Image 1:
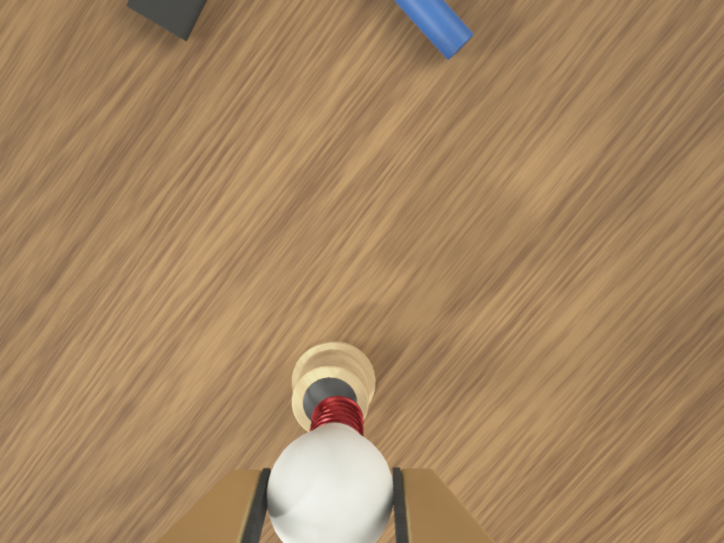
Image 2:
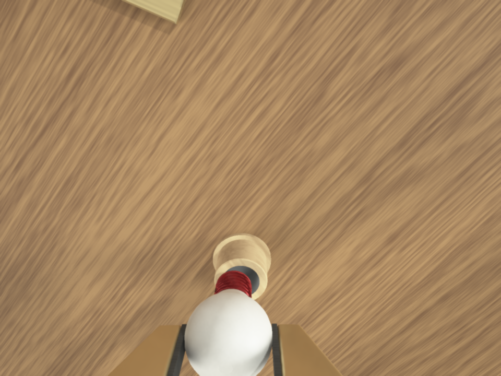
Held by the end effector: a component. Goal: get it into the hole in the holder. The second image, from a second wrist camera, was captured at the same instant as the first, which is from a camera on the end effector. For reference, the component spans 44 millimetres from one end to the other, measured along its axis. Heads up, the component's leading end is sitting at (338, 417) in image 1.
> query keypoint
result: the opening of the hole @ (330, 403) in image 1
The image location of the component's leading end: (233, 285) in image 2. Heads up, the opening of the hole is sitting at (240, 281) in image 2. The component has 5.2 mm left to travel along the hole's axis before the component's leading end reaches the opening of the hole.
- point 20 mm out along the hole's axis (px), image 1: (324, 437)
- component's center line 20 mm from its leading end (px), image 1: (333, 463)
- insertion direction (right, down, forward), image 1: [0.01, -0.17, 0.98]
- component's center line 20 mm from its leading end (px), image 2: (230, 317)
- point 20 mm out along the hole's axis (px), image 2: (239, 316)
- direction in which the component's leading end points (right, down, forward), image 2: [0.01, -0.28, 0.96]
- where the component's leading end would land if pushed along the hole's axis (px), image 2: (234, 277)
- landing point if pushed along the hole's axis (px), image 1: (339, 409)
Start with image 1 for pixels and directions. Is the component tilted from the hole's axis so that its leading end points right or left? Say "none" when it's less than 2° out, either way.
none
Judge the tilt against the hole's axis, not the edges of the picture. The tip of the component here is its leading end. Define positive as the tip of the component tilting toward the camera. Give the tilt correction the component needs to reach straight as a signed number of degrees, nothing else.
-6
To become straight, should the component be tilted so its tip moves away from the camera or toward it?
It should be tilted so its tip moves away from the camera.
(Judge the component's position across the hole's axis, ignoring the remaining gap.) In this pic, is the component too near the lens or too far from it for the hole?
Too far
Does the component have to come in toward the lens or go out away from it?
in
